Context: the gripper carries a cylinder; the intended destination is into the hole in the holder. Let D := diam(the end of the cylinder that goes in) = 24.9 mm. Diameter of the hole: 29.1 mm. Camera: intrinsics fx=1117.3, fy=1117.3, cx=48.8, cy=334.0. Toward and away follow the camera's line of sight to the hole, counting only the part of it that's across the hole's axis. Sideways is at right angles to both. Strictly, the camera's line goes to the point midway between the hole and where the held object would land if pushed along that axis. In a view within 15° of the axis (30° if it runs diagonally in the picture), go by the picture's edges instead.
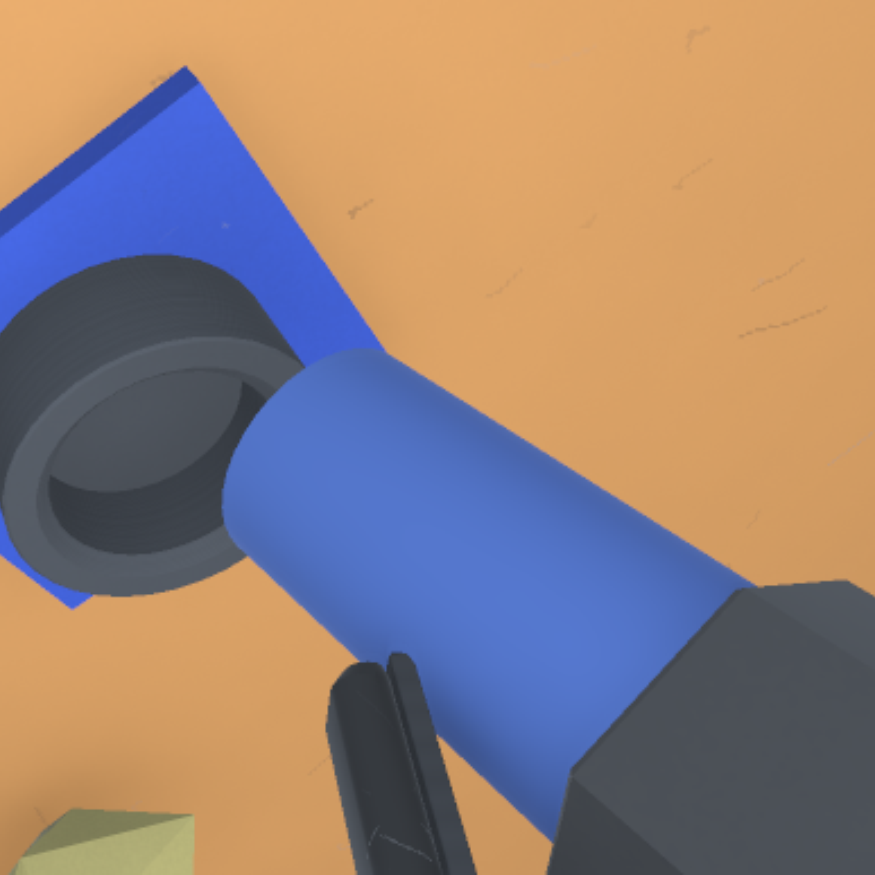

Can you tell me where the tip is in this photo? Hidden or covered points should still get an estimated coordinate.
(320, 456)

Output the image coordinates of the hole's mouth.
(171, 479)

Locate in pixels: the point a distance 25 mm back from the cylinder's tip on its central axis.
(519, 610)

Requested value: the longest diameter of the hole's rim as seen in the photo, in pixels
244

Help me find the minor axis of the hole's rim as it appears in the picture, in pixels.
166

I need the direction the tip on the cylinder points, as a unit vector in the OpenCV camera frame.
[-0.49, -0.44, 0.75]

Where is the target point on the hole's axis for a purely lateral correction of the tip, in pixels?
(219, 576)

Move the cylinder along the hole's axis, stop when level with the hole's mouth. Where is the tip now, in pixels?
(260, 365)

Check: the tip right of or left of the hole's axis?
right

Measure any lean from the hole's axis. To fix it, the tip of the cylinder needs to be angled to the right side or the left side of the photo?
It needs to be angled to the right side.

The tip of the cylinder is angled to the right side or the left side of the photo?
It is angled to the left side.

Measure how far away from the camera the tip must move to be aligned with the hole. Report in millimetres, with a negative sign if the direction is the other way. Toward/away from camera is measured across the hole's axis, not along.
9

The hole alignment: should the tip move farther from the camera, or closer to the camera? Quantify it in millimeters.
9 mm farther
